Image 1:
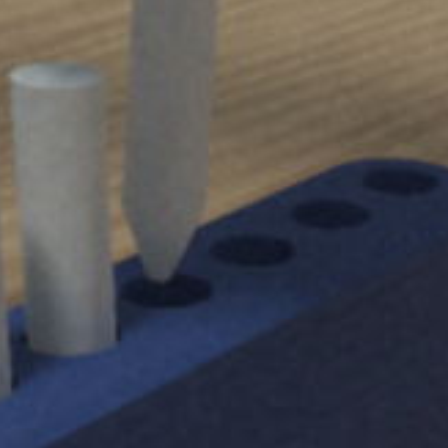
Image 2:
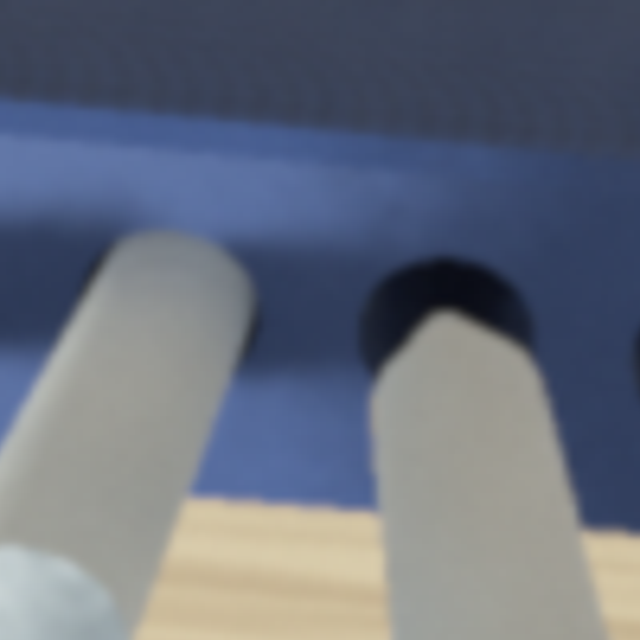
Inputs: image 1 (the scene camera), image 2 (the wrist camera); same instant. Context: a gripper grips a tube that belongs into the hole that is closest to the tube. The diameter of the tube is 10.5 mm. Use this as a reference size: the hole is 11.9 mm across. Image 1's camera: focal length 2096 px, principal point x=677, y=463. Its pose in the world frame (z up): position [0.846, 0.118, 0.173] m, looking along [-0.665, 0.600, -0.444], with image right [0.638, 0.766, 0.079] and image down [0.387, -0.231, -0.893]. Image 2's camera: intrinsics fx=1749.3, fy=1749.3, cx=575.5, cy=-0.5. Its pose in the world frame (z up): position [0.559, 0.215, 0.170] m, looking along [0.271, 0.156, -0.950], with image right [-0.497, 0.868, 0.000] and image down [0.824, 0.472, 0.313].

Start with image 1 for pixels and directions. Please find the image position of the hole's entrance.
x=167, y=290

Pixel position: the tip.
x=158, y=278

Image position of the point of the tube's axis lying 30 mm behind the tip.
x=173, y=47

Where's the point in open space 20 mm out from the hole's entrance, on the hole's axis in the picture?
x=162, y=143

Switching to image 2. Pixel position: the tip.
x=444, y=331

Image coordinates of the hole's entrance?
x=446, y=337

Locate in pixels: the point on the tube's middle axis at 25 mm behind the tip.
x=486, y=566

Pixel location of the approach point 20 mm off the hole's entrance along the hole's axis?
x=421, y=515

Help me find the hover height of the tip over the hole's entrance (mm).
1.5 mm

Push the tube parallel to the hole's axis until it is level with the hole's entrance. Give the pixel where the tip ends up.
x=446, y=320

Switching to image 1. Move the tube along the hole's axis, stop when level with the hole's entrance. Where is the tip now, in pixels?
x=159, y=289

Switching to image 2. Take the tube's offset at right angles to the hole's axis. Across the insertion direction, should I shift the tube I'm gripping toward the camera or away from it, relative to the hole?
I should shift it away from the camera.

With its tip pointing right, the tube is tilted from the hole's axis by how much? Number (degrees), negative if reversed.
-8.9

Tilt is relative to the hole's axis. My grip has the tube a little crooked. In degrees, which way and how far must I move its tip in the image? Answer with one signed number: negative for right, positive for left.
-8.9°

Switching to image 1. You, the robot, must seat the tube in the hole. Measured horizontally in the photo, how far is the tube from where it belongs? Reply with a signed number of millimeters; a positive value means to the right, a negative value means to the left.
-1.0 mm

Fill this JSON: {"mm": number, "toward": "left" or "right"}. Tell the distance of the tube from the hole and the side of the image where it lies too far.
{"mm": 1.0, "toward": "left"}
